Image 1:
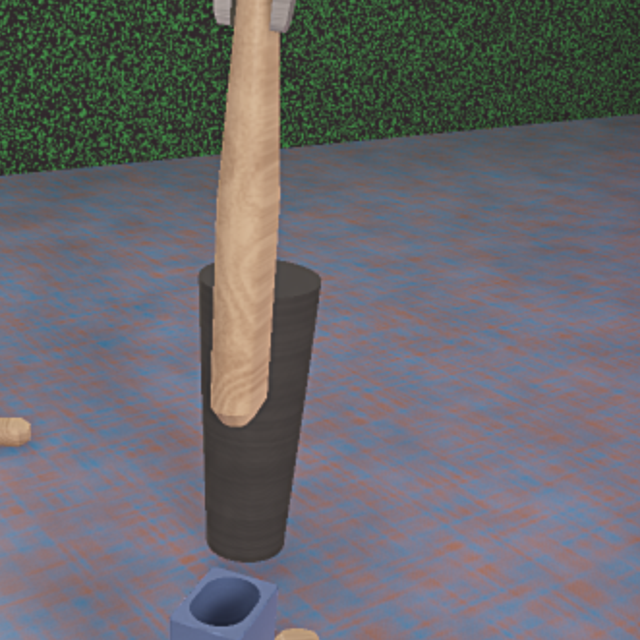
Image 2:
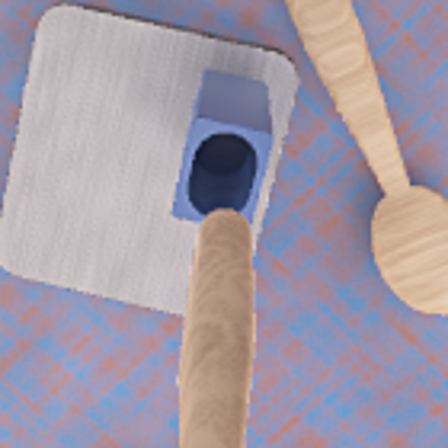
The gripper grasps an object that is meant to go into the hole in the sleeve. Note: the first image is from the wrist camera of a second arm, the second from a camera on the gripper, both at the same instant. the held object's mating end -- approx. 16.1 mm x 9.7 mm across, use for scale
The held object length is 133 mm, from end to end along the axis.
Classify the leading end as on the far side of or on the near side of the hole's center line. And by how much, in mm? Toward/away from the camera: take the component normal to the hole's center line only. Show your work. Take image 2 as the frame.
Image 2: leading end at (221, 242), hole at (222, 176)
Image 1: leading end at (238, 417), hole at (225, 600)
Let g be the gap along the axis, d the offset away from image 2's camera, and s the offset to the right in image 2
s ≈ 0.5 mm
In image 2 it looks 12.3 mm out along the axis: 0.3 g + 0.95 d = 12.3
In image 1 it looks 40.7 mm out along the axis: 0.8 g - 0.58 d - 0.13 s = 40.7
Solving: g = 49.1 mm, d = -2.6 mm
Answer: near side, 2.6 mm
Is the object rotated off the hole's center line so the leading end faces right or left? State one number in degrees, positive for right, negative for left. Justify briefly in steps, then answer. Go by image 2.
Leading end at (221, 242)
50 mm back along its center line: (216, 370)
If it were straight, that would be at (216, 370)
The difference has a component of 0.0 px left
At about 7.16 px/mm, that's 0.0 / 7.16 = 0.0 mm
Its back end leans asin(0.0 / 50) = 0° that way
Answer: 0
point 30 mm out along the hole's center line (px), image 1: (230, 496)
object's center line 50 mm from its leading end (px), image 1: (249, 178)
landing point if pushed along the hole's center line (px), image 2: (224, 166)
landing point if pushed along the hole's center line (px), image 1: (229, 595)
